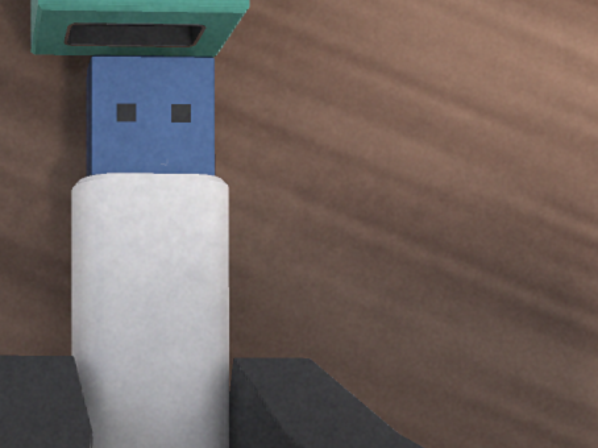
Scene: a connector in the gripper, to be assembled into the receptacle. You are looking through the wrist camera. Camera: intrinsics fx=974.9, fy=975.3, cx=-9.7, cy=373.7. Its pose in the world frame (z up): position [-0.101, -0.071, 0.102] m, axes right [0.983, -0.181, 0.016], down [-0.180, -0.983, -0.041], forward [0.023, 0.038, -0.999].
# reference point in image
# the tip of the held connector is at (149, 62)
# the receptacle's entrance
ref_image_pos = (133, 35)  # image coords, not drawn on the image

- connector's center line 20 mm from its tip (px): (149, 264)
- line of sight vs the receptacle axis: 69°
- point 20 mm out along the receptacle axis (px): (133, 238)
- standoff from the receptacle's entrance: 2.4 mm
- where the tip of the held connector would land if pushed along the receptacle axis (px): (149, 39)
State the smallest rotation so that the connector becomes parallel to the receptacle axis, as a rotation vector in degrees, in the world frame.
[0, 0, 0]
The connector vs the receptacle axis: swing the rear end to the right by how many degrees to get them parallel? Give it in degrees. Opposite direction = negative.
0
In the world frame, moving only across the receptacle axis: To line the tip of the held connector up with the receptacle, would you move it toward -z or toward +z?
+z
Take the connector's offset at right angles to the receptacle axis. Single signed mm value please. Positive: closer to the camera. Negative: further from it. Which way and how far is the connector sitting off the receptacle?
-1.3
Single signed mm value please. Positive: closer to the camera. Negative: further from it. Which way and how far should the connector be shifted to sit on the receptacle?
1.3
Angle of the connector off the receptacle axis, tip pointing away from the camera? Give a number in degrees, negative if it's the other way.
0
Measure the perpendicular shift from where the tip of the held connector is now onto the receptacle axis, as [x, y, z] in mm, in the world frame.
[-1.7, 0.3, 1.0]
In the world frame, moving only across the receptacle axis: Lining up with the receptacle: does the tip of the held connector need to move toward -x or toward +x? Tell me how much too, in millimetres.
-x, 1.7 mm
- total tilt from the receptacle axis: 0°
